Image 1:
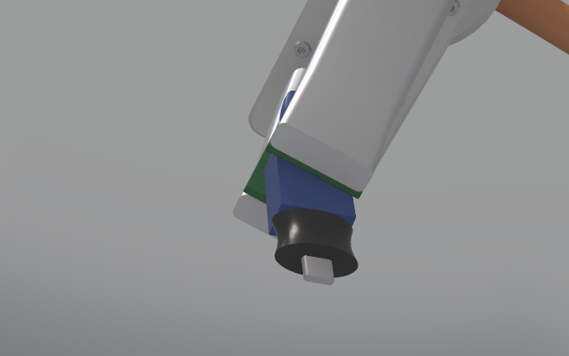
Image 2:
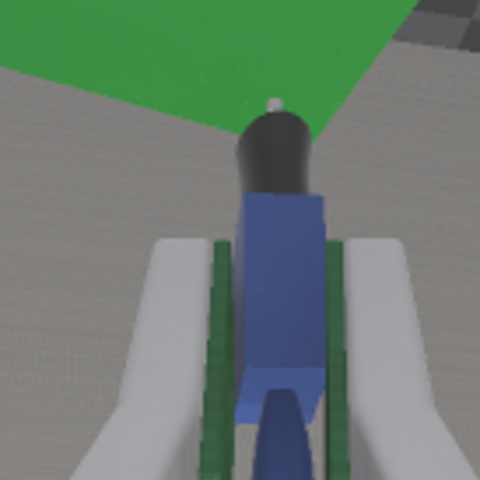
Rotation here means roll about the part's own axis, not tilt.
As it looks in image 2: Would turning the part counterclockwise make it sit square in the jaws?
yes
